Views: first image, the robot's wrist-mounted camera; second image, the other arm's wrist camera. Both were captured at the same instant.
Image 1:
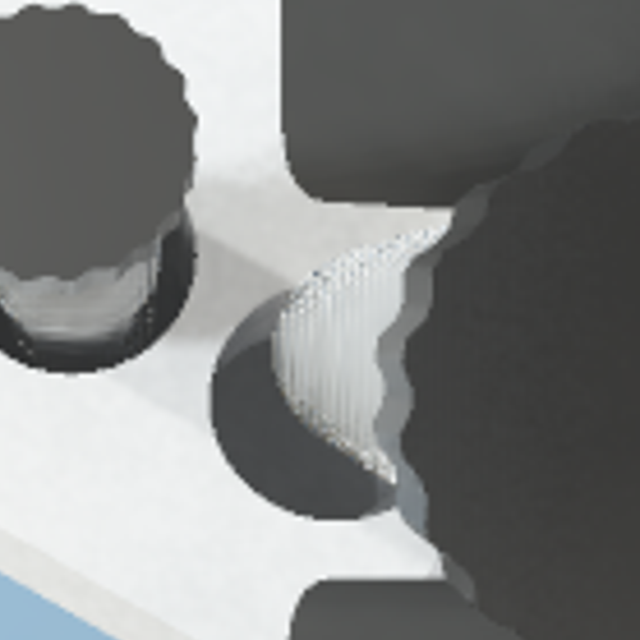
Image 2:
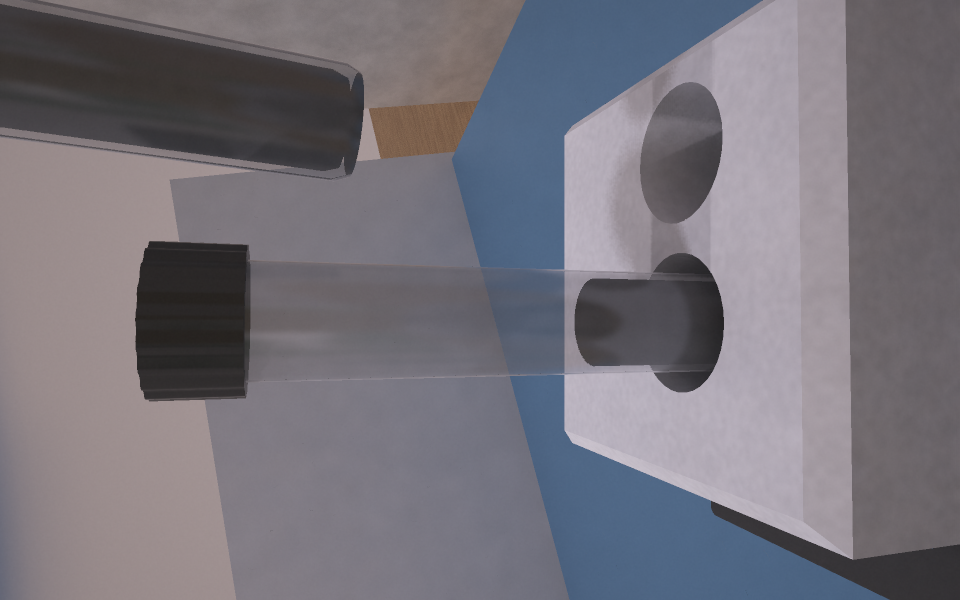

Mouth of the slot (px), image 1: x=336, y=400
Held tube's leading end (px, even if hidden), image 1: x=382, y=350
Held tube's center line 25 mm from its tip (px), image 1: x=448, y=360
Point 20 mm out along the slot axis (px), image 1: x=367, y=370
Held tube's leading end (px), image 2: x=353, y=125
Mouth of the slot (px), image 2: x=677, y=154
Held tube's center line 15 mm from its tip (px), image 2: x=111, y=85
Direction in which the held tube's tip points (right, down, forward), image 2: [0.92, 0.06, 0.38]
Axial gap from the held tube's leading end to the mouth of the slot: 26.6 mm
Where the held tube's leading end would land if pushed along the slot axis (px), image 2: x=674, y=156
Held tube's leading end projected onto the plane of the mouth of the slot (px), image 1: x=338, y=392
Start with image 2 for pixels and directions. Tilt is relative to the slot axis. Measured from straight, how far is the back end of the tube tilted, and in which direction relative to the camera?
3°, toward the camera
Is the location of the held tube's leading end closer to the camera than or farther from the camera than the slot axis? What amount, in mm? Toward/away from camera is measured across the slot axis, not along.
0.3 mm farther
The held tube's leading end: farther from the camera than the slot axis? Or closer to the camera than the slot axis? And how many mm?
0.3 mm farther
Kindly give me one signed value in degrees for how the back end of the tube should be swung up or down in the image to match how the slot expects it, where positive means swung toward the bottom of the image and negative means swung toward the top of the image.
+4°
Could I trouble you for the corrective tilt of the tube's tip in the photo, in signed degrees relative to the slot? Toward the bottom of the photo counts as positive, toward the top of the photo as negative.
-4°
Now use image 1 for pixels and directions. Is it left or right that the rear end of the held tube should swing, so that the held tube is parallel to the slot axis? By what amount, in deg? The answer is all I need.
0 degrees
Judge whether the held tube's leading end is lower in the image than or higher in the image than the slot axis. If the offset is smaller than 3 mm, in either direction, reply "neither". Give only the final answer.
neither
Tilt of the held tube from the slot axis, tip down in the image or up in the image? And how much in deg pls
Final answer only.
5 degrees up
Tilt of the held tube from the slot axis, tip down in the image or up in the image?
Up
